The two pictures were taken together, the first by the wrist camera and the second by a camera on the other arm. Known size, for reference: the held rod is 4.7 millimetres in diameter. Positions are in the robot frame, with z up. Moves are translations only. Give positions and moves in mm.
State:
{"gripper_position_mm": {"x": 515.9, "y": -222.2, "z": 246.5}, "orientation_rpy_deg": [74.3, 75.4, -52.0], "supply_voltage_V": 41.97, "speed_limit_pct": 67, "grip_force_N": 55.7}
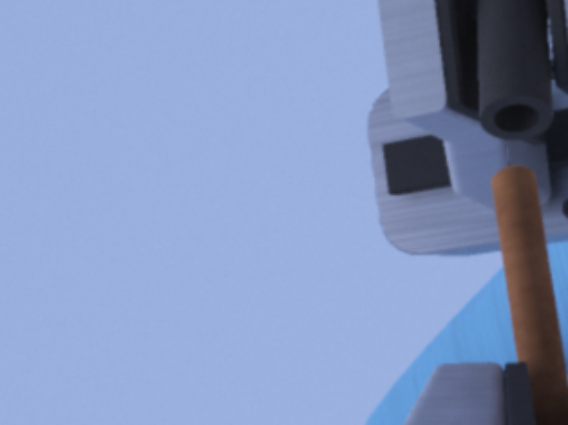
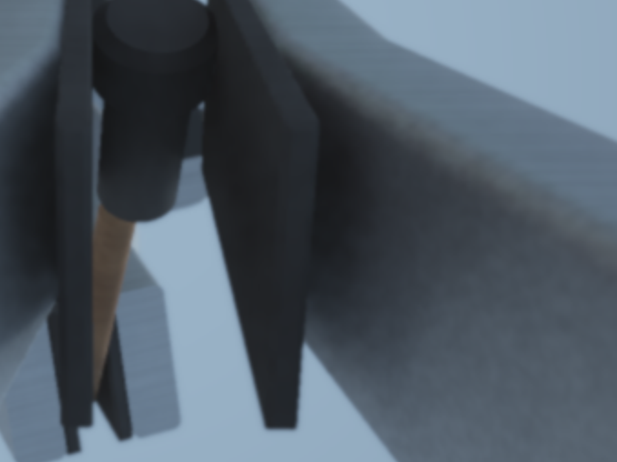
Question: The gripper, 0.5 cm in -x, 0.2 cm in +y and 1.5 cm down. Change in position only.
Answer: {"x": -5.0, "y": 2.0, "z": -15.0}
